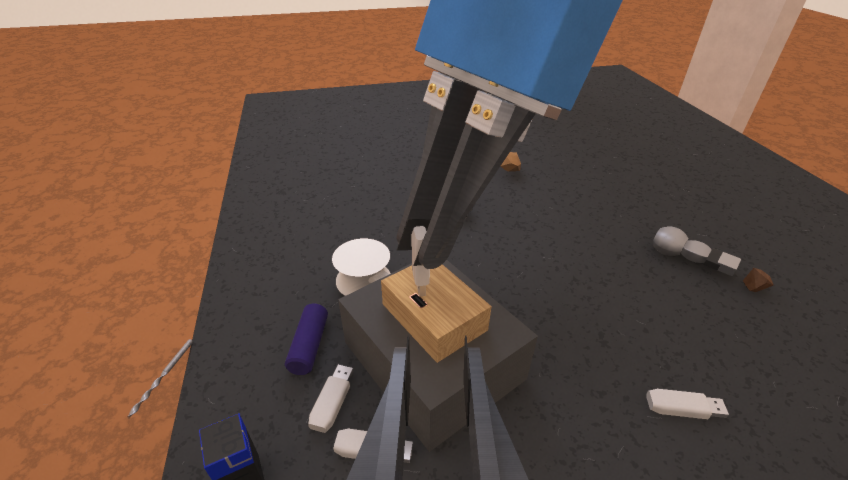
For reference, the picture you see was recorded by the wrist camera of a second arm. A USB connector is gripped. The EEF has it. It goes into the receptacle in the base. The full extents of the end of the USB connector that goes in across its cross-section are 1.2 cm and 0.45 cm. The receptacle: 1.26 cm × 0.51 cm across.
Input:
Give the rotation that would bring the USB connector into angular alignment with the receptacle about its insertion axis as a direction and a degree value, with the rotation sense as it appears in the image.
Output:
anticlockwise 26 deg
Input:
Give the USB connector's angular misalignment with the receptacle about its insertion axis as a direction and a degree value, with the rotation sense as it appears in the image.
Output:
clockwise 26 deg
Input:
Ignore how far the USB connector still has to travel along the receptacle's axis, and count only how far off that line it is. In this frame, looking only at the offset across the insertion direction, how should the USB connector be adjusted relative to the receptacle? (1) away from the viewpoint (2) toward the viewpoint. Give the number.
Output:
2
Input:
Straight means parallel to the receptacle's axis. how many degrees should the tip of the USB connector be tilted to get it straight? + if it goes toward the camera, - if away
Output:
+2°
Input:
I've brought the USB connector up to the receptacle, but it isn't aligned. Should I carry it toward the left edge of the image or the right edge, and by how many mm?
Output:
The left edge, 1.5 mm
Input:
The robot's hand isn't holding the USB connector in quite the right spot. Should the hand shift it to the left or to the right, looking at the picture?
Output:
It should shift it to the left.
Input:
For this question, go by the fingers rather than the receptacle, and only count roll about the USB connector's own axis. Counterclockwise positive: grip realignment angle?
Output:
+26°
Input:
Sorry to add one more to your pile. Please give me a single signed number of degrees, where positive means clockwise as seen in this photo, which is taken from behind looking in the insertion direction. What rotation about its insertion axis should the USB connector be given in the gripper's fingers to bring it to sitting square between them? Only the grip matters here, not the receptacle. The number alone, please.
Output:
-26
